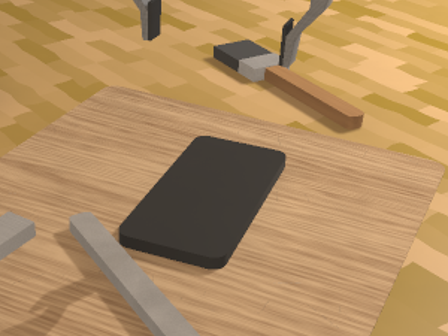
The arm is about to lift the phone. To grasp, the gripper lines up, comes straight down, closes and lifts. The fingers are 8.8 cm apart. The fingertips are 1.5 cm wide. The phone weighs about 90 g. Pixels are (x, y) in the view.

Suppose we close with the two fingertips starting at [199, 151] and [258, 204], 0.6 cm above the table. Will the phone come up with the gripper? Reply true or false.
false
